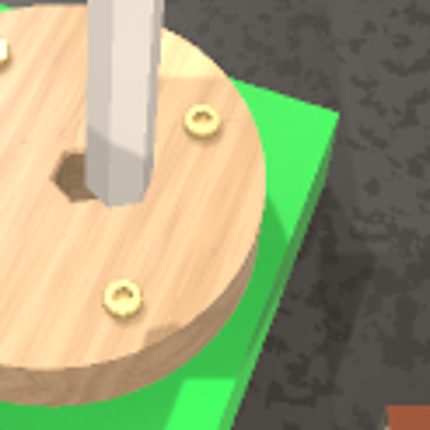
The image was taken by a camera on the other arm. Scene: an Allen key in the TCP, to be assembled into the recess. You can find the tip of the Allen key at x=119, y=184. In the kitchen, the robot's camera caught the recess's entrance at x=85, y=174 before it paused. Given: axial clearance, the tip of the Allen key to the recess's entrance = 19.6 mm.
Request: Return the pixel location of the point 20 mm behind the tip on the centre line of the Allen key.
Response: x=122, y=80
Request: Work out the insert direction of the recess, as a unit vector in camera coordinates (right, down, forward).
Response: [-0.01, 0.53, 0.85]
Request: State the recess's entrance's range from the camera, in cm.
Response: 20.8 cm
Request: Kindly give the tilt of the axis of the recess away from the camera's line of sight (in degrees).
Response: 31
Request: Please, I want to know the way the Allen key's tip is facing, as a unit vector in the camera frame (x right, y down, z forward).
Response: [-0.04, 0.64, 0.77]
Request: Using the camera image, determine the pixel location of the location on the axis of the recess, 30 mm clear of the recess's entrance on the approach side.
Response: x=76, y=55
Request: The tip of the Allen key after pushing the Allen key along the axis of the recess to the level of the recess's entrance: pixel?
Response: x=121, y=254
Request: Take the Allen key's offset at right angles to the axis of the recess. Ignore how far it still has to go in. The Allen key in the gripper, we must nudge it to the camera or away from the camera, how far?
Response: Away from the camera, 13.7 mm.
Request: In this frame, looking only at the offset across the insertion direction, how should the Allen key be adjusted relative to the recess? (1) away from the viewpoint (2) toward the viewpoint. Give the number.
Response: 1
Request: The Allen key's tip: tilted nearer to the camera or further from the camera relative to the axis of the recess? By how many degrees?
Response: 8° nearer
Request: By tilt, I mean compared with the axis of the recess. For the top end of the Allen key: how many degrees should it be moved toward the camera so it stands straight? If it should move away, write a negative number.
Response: +8°
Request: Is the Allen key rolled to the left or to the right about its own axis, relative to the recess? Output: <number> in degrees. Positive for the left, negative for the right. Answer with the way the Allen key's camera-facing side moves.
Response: -3
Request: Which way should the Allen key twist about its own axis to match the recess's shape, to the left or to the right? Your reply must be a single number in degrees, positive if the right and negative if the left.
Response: -3
